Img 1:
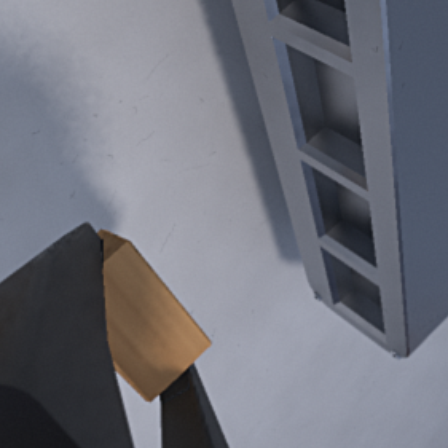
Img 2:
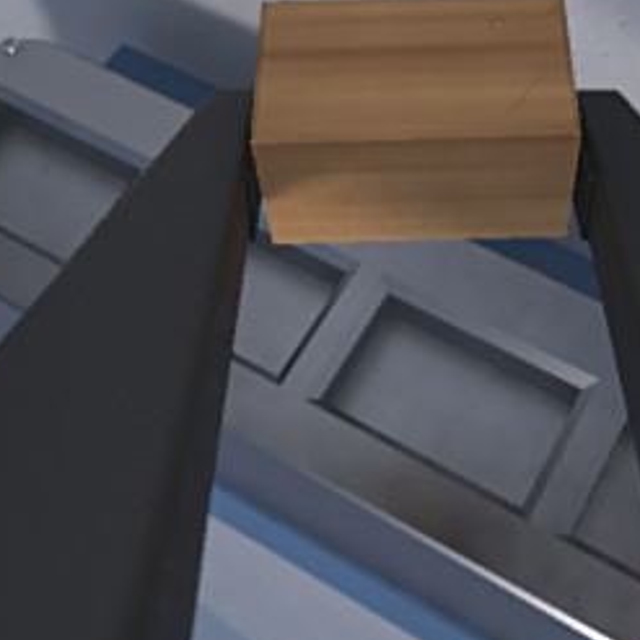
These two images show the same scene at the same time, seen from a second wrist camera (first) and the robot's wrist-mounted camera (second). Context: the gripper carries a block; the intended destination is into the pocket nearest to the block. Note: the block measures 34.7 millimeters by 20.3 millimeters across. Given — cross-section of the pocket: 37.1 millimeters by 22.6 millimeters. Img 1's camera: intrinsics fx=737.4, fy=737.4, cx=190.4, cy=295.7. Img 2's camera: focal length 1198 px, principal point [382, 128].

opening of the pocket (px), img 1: [322, 118]
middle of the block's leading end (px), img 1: [157, 284]
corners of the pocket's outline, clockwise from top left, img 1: [279, 46], [348, 80], [361, 183], [301, 147]
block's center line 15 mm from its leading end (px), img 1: [113, 325]
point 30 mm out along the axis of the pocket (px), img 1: [240, 192]
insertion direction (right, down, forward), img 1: [0.72, -0.67, 0.18]
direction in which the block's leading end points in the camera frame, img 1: [0.72, -0.67, 0.16]
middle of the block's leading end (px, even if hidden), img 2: [417, 172]
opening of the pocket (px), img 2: [450, 389]
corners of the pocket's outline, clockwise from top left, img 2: [387, 286], [583, 384], [522, 504], [318, 393]
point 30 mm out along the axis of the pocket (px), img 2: [452, 303]
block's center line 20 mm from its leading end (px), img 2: [413, 70]
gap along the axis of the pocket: 61 mm
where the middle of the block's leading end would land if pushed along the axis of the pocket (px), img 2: [422, 376]
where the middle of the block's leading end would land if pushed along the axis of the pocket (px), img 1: [325, 131]
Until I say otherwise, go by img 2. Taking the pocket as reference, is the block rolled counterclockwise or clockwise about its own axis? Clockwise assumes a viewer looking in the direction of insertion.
counterclockwise
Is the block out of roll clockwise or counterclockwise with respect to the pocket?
counterclockwise
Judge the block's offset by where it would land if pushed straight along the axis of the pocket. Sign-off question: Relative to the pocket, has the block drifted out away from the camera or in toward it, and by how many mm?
Out away from the camera, 2 mm
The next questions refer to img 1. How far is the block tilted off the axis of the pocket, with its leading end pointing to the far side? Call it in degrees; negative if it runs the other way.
-1
